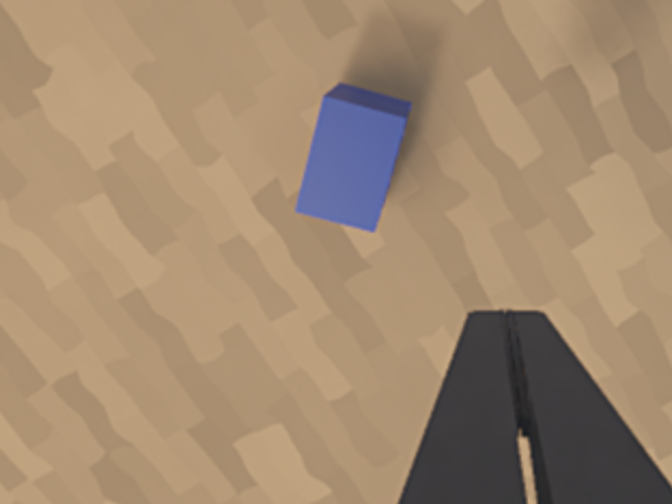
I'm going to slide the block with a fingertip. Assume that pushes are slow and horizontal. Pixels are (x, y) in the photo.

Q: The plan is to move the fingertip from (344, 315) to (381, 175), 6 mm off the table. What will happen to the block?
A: It slides, and turns counterclockwise by about 20° (seen from above).
